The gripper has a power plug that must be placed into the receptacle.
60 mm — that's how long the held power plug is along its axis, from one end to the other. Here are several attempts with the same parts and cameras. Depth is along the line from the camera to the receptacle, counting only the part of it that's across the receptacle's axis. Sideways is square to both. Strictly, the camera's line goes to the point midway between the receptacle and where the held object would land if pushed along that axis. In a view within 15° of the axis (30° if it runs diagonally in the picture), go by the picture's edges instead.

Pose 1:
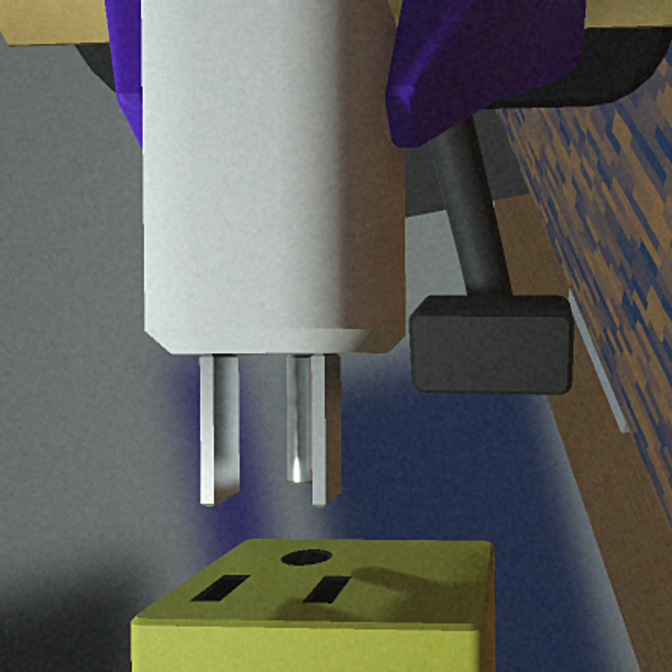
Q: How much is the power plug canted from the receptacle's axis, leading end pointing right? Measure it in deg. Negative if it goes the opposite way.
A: 0.0
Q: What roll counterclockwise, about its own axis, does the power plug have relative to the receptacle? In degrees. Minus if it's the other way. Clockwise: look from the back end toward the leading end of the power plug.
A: 0.0
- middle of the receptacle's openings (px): (291, 572)
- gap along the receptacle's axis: 10.3 mm

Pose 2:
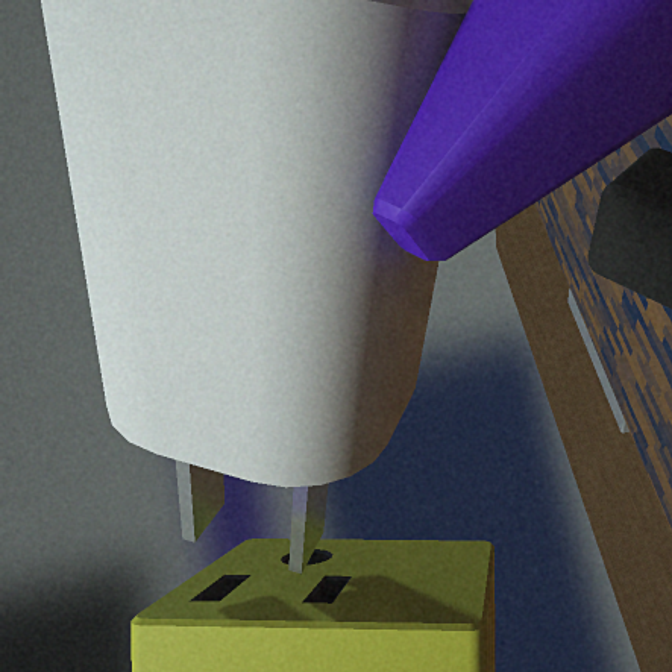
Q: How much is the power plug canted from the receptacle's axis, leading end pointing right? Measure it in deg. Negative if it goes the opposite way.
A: -2.0
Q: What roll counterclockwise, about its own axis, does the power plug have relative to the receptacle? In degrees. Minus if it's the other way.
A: -3.9
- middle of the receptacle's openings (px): (291, 572)
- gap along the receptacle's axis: 8.4 mm

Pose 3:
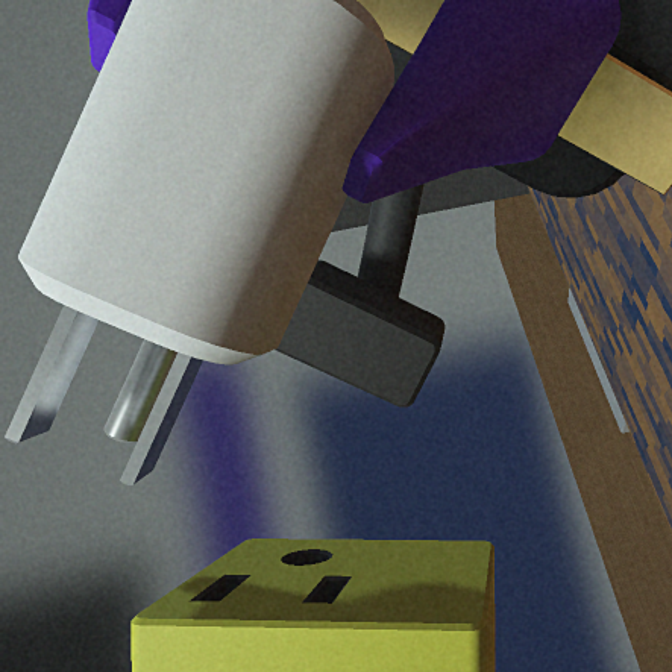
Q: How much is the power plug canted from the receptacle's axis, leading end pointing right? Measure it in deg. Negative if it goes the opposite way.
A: -22.4
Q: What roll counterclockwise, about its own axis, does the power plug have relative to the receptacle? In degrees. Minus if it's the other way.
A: 13.4
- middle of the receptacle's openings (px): (291, 572)
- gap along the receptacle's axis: 15.8 mm
